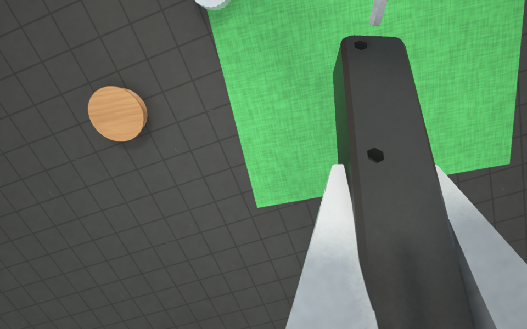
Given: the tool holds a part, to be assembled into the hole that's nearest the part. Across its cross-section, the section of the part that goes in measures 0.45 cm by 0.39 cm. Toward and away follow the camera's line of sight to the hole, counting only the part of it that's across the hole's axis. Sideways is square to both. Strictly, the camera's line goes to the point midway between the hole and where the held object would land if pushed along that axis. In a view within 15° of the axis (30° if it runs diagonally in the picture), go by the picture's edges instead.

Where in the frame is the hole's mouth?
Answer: [360, 45]

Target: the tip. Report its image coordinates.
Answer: [374, 23]

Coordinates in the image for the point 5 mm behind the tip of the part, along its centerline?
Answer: [378, 8]

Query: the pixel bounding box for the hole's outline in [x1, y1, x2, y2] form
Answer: [354, 40, 367, 49]

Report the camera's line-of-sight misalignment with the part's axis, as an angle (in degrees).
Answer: 60 degrees

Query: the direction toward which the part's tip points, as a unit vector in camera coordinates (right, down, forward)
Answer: [0.06, 0.56, 0.83]

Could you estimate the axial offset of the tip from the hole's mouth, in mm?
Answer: 5 mm

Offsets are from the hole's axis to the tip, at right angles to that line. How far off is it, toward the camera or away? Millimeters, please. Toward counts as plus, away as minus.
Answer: -6 mm

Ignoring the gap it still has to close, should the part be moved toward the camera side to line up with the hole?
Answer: Yes

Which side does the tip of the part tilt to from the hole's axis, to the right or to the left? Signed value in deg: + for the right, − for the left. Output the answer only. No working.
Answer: 4

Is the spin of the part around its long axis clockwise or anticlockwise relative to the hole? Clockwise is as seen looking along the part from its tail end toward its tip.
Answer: Clockwise

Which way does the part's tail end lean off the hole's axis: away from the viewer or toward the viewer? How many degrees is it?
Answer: Away, 3 degrees
